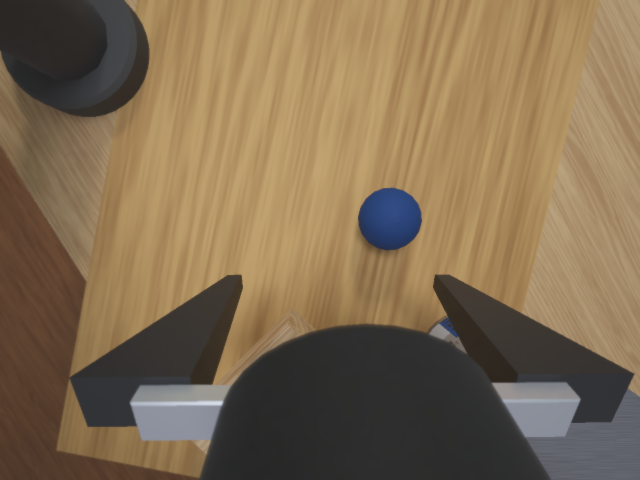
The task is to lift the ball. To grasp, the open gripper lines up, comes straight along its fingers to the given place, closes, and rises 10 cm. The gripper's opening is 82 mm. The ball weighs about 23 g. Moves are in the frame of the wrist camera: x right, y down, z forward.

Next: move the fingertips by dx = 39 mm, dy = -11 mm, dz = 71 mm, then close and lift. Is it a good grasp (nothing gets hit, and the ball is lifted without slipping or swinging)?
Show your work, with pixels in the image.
Open fingertips: [329, 250] and [457, 250]
Their height above the table: 34 mm
Way in: clear.
Between the pads: nothing. They close 1 mm short of it.
Answer: No.

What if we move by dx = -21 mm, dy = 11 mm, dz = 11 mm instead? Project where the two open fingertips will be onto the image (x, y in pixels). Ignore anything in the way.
[201, 302] and [379, 301]

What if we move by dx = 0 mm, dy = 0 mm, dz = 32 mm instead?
[256, 273] and [413, 272]
